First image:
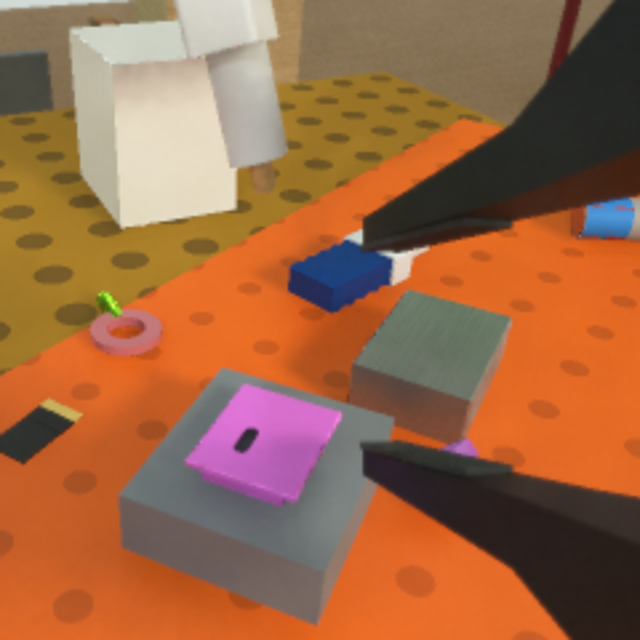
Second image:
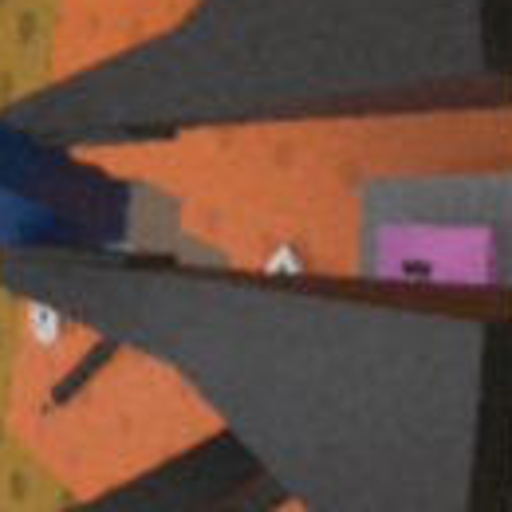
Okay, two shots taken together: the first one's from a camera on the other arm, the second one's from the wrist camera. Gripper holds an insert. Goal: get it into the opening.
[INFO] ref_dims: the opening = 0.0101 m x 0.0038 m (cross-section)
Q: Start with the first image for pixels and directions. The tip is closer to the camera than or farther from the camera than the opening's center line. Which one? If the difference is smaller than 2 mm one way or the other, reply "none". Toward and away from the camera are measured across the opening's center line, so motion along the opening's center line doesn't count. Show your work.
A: The first image: tip at (265, 189), opening at (246, 439)
The second image: tip at (222, 286), opening at (417, 268)
Let g be the gap along the axis, d the offset away from the first image's camera, and s the offset to the right in the first image
s ≈ 1.3 mm
In the first image it looks 50.0 mm out along the axis: 0.76 g + 0.66 d = 50.0
In the second image it looks 39.2 mm out along the axis: 0.62 g - 0.76 d - 0.21 s = 39.2
Solving: g = 64.9 mm, d = 1.0 mm
=> none
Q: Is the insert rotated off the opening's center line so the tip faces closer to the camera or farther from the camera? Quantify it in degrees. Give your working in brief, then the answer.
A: If it were straight, the insert would be seen about 67° from end-on
It's seen about 81° from end-on
Its tail end leans 81 - 67 = 14° farther from the camera, so its tip points closer to the camera
=> closer, 14°
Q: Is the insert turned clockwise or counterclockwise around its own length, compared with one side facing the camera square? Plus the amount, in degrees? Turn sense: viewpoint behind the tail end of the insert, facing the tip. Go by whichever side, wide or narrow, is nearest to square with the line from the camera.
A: clockwise, 11°
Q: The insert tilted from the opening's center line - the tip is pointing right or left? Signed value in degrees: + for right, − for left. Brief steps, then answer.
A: Tip at (265, 189)
30 mm back along its center line: (232, 33)
If it were straight, that would be at (275, 32)
The difference has a component of 43.1 px left
At about 5.44 px/mm, that's 43.1 / 5.44 = 7.9 mm
Its tail end leans asin(7.9 / 30) = 15° that way, so its tip points right
=> 15
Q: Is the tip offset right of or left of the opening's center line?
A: right
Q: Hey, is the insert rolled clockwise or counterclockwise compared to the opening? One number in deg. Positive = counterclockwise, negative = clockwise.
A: 14
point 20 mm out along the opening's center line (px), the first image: (249, 374)
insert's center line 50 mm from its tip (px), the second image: (34, 203)
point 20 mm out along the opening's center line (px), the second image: (364, 272)
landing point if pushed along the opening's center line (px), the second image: (422, 271)
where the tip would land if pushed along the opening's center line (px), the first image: (251, 436)
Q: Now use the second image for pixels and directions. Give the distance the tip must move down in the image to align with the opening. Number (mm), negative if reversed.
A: -0.9
